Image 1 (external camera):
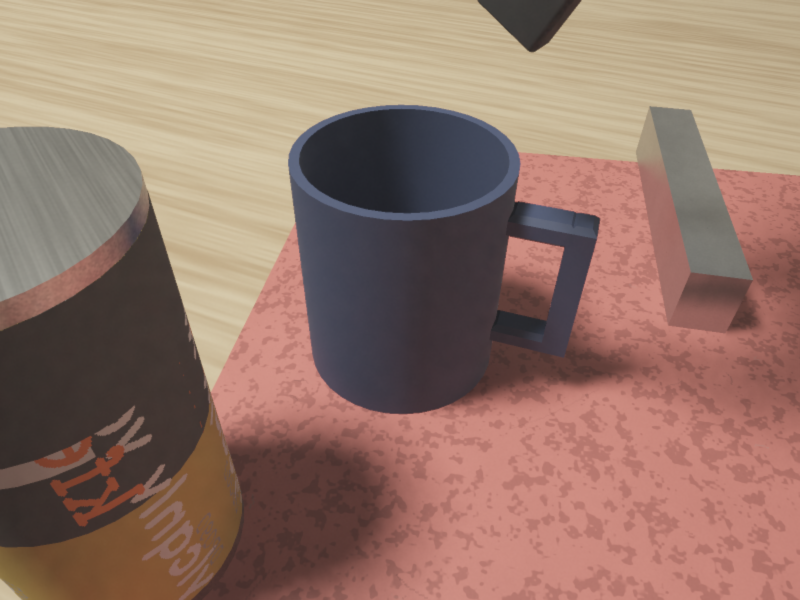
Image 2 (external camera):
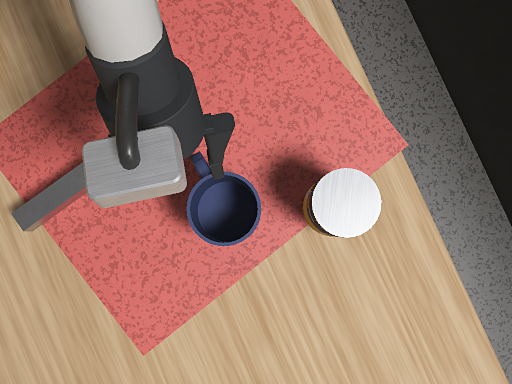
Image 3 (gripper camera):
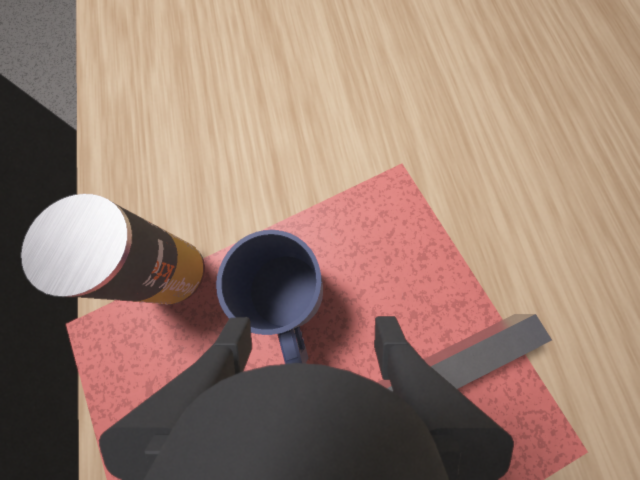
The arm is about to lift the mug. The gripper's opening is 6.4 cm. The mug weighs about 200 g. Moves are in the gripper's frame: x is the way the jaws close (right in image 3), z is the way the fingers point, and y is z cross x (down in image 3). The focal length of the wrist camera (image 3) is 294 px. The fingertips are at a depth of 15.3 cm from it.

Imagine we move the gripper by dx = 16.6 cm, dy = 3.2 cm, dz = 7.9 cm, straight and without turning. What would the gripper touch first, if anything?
Nothing

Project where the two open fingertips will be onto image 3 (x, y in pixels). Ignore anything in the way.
(486, 310) and (568, 310)

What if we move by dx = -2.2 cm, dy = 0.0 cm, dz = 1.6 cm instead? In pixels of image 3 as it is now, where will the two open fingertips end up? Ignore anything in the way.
(219, 317) and (330, 317)

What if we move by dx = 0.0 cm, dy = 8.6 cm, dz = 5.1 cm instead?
(276, 394) and (360, 394)

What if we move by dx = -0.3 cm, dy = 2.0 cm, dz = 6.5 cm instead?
(270, 308) and (355, 307)

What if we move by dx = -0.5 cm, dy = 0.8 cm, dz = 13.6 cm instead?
(281, 261) and (346, 260)

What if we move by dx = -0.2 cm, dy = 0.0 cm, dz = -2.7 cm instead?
(233, 368) and (380, 368)

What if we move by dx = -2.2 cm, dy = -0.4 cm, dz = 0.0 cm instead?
(209, 327) and (332, 326)

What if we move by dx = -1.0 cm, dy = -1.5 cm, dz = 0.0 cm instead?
(230, 308) and (355, 307)

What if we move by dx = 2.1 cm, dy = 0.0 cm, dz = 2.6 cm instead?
(295, 307) and (401, 306)
